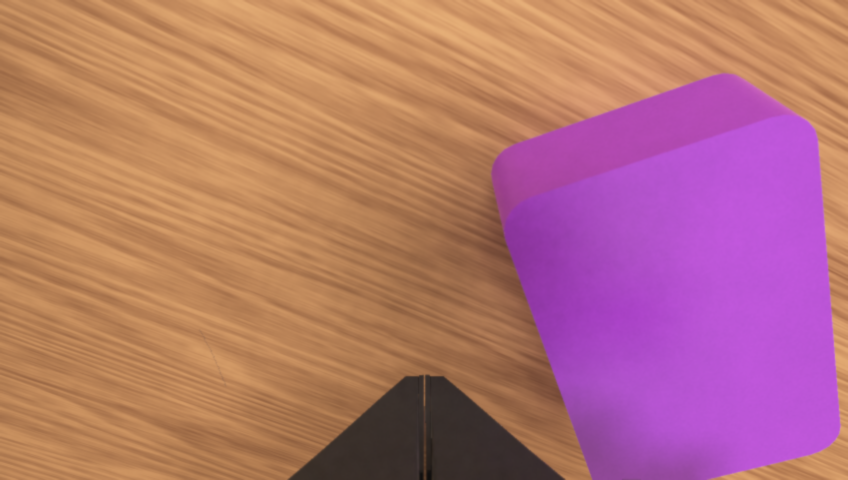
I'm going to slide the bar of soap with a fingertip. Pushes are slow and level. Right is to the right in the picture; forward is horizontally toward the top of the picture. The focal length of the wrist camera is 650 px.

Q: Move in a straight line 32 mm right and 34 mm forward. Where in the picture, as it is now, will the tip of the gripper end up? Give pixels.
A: [573, 261]

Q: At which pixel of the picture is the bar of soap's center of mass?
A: [667, 305]

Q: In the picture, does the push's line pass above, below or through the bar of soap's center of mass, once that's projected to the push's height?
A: Above it

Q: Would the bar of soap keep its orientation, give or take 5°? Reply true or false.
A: false

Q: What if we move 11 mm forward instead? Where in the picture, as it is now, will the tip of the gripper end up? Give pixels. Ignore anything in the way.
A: [424, 347]

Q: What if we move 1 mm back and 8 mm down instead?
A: [424, 363]
